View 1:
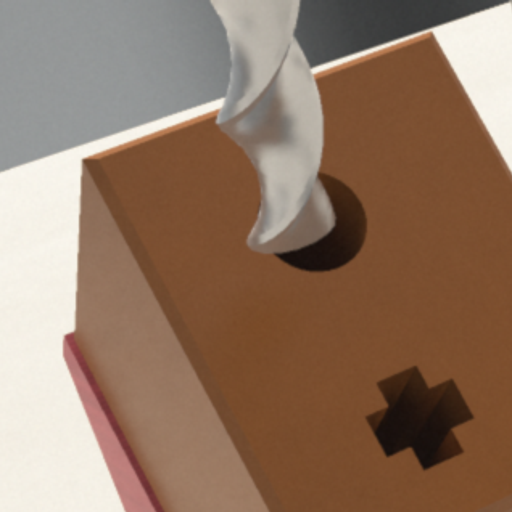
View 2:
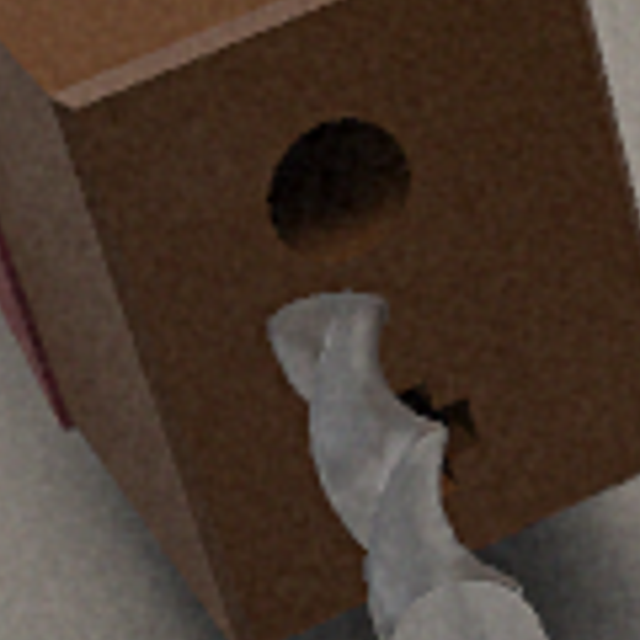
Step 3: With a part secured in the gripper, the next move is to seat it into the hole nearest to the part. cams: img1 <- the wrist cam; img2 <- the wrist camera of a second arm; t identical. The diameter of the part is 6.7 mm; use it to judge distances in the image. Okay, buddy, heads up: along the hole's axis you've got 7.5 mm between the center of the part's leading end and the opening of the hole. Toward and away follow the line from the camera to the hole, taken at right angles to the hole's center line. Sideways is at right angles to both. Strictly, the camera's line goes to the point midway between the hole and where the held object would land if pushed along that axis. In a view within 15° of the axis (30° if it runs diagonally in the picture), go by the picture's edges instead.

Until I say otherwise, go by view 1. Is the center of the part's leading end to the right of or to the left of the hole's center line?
Left
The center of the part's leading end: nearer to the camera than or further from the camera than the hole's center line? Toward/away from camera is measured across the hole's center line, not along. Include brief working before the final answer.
View 1: leading end at (291, 230), hole at (312, 221)
View 2: leading end at (328, 319), hole at (339, 190)
Let g be the gap along the axis, d the offset away from view 1's camera, and s the offset to the right in view 1
s ≈ -1.3 mm
In view 1 it looks -1.2 mm out along the axis: 0.47 g + 0.88 d + 0.01 s = -1.2
In view 2 it looks 4.3 mm out along the axis: 0.51 g - 0.3 d + 0.81 s = 4.3
Solving: g = 7.4 mm, d = -5.3 mm
Answer: Nearer
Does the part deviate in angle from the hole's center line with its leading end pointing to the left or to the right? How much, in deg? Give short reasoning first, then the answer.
Leading end at (291, 230)
20 mm back along its center line: (262, 79)
If it were straight, that would be at (336, 81)
The difference has a component of 71.2 px to the left
At about 16.73 px/mm, that's 71.2 / 16.73 = 4.3 mm
Its tail end leans asin(4.3 / 20) = 12° that way, so its leading end points to the right
Answer: Right, 12°
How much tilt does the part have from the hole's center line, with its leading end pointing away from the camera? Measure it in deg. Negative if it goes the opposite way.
4
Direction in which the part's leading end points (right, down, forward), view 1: [0.00, 0.24, 0.97]
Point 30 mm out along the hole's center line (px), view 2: (573, 411)
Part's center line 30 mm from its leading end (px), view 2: (431, 567)
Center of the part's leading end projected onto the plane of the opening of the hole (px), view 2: (279, 267)
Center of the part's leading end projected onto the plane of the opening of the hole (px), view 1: (277, 275)
